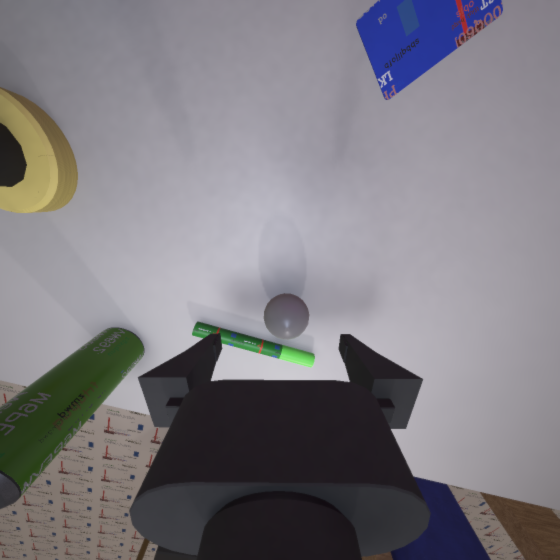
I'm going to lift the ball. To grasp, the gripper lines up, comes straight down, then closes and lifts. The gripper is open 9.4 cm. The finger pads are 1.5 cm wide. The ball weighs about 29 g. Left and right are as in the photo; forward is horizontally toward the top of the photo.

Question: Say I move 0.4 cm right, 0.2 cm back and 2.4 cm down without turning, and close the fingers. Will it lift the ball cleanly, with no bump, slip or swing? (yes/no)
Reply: no
